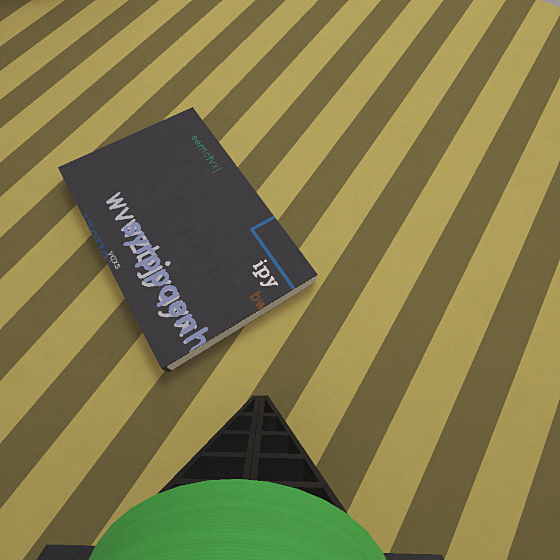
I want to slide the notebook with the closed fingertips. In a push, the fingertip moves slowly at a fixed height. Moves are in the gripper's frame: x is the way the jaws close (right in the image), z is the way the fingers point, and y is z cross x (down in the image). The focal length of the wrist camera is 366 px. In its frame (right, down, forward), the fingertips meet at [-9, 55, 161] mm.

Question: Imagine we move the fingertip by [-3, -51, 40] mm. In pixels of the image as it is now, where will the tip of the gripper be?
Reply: [260, 270]

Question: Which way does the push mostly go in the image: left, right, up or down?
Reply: up

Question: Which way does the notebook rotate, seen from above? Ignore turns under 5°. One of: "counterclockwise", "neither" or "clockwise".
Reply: counterclockwise

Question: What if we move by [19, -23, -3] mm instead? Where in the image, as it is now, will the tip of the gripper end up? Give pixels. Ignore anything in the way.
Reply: [305, 360]
